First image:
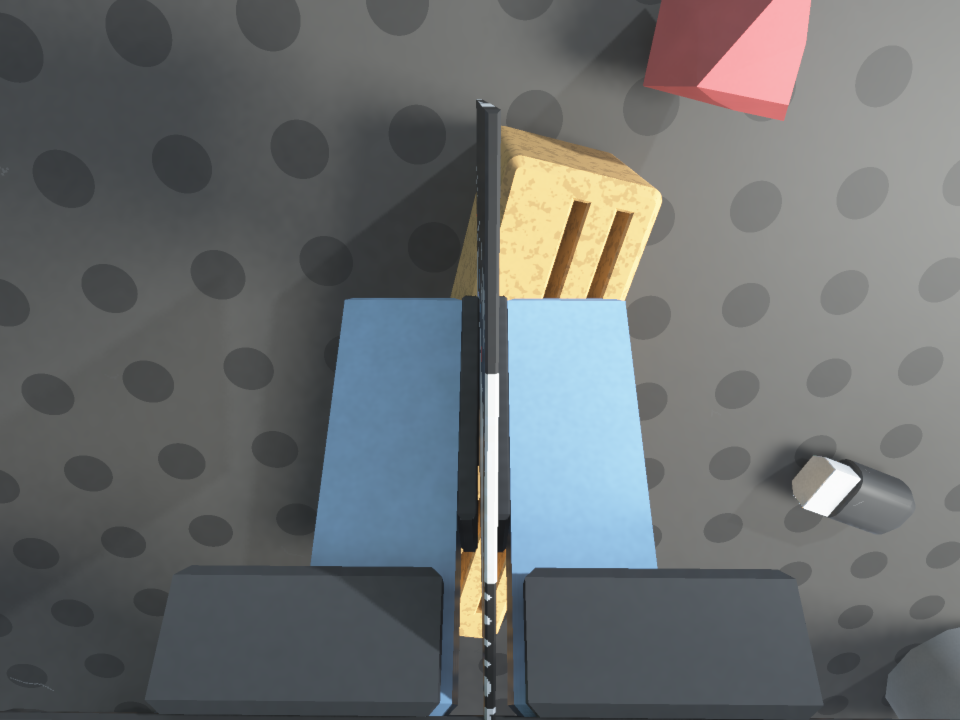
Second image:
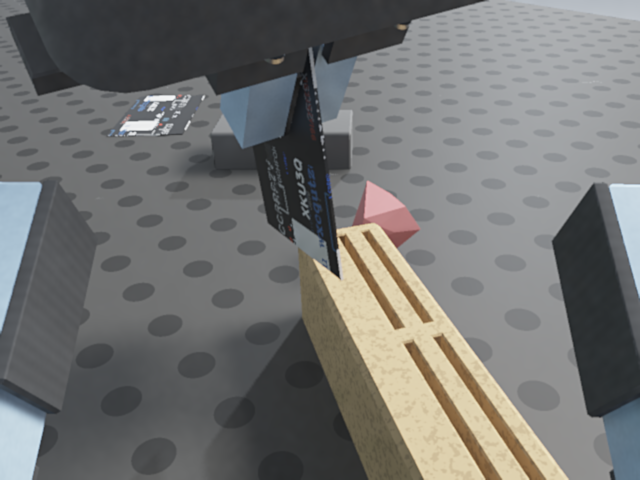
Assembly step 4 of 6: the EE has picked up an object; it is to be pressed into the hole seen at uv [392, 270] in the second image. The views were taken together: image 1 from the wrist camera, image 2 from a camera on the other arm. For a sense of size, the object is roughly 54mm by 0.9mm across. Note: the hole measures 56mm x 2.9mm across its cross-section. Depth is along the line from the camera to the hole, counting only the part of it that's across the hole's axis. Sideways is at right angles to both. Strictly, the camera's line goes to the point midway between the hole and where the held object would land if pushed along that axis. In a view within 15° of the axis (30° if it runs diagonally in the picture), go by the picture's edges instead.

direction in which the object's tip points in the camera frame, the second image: [0.13, 0.87, 0.47]
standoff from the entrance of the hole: 4.7 mm
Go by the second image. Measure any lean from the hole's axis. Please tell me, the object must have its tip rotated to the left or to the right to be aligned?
To the left.
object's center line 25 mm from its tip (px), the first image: (480, 283)
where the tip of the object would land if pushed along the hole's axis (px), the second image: (302, 260)
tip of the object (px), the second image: (301, 248)
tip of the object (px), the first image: (479, 248)
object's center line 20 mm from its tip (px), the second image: (292, 196)
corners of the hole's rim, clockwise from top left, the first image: (617, 211), (630, 214), (549, 438), (538, 436)
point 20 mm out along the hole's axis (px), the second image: (394, 219)
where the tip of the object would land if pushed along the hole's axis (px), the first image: (477, 240)
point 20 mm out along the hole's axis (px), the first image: (601, 381)
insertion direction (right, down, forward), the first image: [-0.07, -0.48, 0.88]
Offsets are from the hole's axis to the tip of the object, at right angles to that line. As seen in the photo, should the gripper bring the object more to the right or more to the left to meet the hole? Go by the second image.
It should bring it more to the right.
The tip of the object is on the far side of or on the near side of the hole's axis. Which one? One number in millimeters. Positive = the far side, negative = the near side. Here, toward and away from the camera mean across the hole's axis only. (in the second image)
6.7
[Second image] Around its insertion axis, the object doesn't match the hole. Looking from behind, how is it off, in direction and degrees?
Counter-clockwise by 14°
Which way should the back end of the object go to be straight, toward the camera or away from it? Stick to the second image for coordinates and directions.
Toward the camera, by 3°.
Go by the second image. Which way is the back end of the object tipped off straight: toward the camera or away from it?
The back end is tipped away from the camera.
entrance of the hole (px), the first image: (580, 335)
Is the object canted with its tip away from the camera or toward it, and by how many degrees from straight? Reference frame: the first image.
Tip away from the camera, 7°
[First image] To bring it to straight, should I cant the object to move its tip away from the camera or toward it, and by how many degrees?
Tip toward the camera, 7°
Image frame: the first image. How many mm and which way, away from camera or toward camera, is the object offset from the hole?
28.5 mm toward the camera.
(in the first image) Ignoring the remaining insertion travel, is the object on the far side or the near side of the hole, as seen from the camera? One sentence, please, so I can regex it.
It is on the near side.
